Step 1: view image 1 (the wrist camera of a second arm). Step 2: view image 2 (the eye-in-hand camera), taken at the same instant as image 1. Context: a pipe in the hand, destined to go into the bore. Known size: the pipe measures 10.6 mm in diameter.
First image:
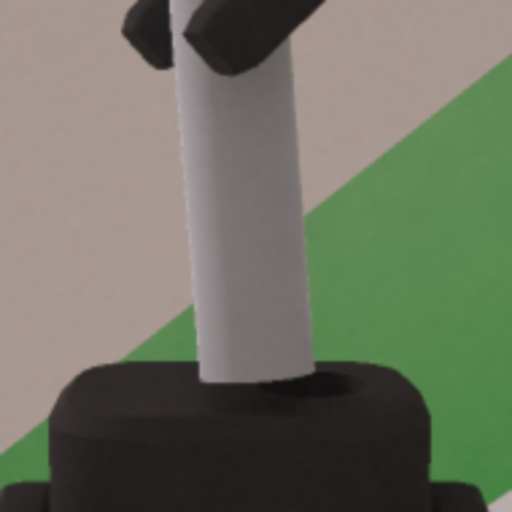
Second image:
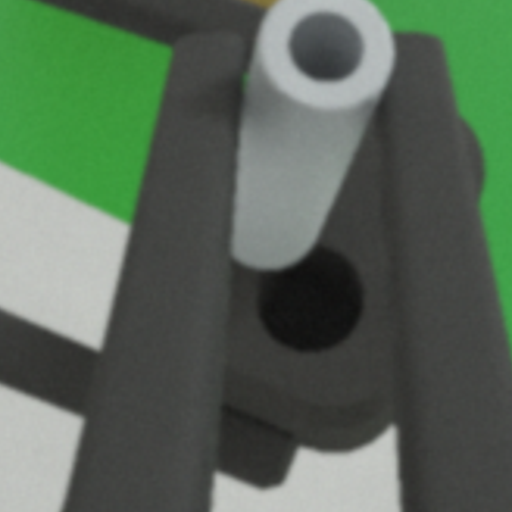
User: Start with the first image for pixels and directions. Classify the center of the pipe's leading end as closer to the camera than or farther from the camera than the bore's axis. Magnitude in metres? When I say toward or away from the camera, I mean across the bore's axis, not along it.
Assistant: 0.0070 m closer
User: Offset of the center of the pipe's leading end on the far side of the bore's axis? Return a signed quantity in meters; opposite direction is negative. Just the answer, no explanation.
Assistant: -0.0070
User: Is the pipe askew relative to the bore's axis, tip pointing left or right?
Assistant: Right
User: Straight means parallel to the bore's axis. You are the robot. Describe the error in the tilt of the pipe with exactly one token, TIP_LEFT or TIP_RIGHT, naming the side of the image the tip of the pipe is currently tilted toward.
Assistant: TIP_RIGHT
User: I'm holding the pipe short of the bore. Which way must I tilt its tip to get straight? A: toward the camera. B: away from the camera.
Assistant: B
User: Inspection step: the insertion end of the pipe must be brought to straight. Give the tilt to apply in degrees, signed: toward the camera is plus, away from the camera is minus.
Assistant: -6.2°
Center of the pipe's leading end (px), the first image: (257, 374)
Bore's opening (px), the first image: (311, 383)
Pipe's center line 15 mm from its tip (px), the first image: (244, 212)
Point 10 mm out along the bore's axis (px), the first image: (311, 282)
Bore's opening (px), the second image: (309, 297)
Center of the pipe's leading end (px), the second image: (266, 216)
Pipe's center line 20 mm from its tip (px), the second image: (289, 152)
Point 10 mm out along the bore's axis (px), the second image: (308, 274)
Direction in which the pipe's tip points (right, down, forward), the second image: [-0.12, 0.46, 0.88]
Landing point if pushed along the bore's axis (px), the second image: (267, 223)
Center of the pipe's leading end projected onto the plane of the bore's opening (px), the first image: (257, 401)
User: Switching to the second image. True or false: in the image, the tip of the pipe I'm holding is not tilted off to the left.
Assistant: False
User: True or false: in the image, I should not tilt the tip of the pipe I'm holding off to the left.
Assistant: True
